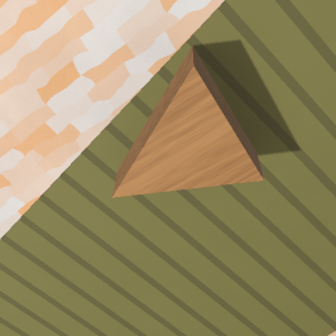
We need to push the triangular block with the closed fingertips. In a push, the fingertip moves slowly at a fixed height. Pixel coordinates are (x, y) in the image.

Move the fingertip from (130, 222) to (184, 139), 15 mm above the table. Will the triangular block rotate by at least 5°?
Yes.
